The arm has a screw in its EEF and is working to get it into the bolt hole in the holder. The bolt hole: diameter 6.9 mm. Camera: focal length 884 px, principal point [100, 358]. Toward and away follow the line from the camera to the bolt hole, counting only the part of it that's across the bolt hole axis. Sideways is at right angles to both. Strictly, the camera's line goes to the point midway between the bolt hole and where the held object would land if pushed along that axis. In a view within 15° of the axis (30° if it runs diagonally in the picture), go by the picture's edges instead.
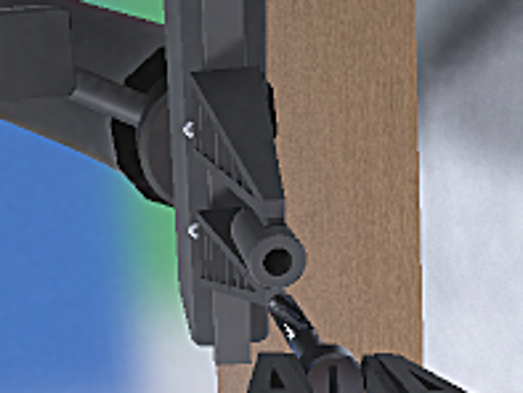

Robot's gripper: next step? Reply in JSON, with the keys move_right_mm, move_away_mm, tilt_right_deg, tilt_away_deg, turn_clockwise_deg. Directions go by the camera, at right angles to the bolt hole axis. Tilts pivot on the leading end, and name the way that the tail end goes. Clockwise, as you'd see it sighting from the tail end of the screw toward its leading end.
{"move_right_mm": 4.2, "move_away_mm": -1.4, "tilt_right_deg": -1, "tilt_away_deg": 2, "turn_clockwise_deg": 0}
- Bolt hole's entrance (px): [277, 262]
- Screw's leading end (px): [281, 305]
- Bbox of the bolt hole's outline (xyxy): [263, 247, 292, 276]
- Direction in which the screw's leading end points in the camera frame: [0.00, -0.36, 0.93]
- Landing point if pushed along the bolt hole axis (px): [265, 276]
